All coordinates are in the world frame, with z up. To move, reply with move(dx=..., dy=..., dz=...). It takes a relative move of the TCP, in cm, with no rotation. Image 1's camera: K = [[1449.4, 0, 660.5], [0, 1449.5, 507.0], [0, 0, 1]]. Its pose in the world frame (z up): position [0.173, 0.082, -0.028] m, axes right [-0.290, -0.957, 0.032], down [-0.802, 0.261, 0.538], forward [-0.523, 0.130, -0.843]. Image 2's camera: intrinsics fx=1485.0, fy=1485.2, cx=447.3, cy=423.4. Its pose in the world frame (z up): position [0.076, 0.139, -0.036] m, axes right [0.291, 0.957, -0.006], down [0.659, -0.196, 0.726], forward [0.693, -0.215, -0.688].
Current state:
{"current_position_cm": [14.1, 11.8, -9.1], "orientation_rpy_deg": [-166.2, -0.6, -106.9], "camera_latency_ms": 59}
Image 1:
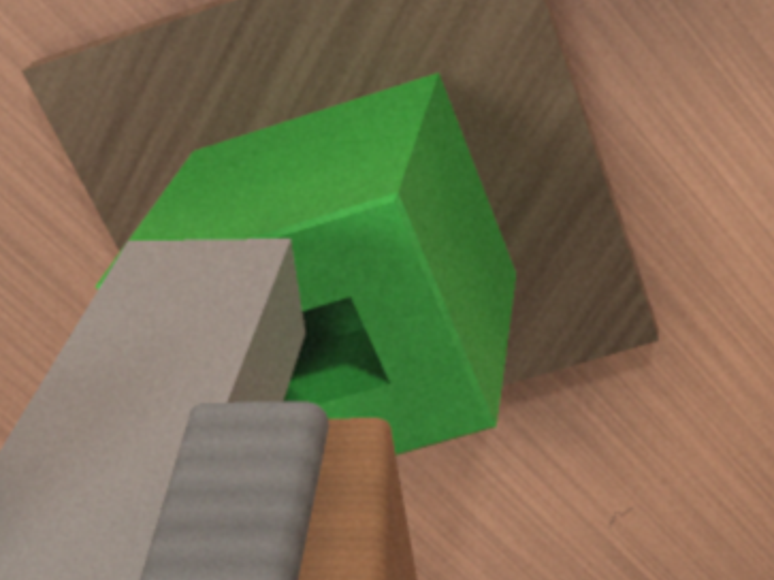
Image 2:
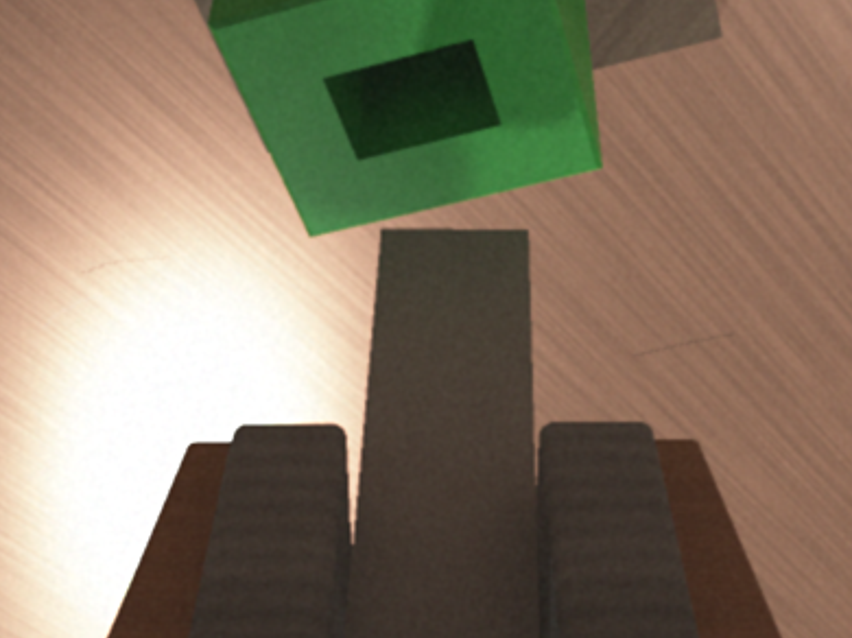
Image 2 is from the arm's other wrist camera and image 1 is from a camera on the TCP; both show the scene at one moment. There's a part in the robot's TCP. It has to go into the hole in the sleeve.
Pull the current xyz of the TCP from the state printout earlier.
[14.1, 11.8, -9.1]
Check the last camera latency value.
59 ms
